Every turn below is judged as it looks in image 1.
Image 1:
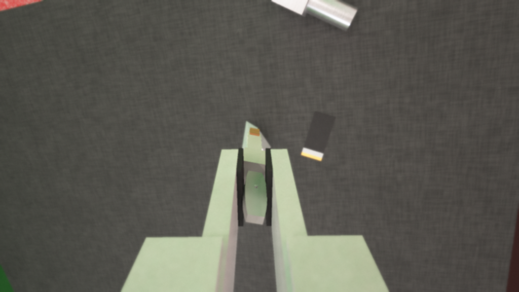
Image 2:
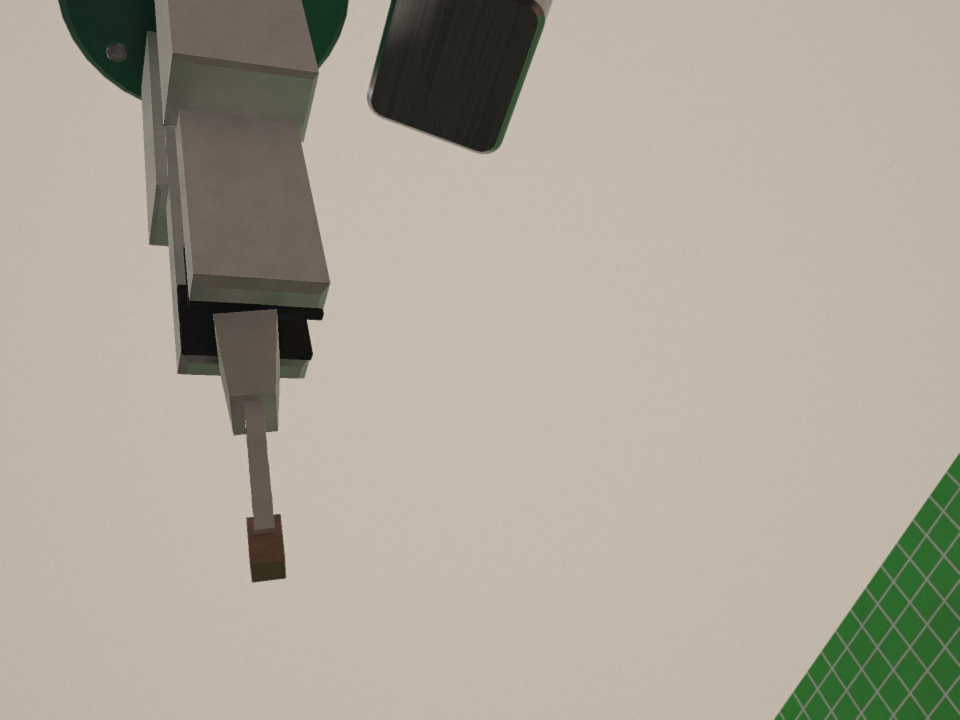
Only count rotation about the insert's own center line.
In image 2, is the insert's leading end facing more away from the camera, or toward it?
toward
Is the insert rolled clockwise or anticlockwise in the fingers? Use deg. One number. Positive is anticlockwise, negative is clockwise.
-12
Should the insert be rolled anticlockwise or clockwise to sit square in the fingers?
anticlockwise
